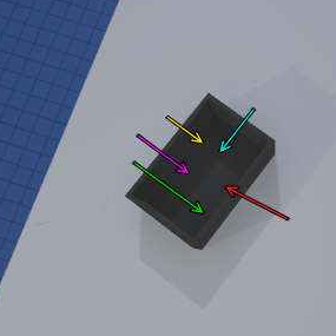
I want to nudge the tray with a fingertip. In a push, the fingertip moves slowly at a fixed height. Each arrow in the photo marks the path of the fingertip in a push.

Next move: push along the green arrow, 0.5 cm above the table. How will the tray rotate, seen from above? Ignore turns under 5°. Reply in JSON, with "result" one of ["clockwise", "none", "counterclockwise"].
{"result": "counterclockwise"}

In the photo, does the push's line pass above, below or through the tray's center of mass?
Below it

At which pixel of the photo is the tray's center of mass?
(206, 174)

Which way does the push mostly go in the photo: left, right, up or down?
right

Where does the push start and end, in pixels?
From (134, 162) to (201, 211)
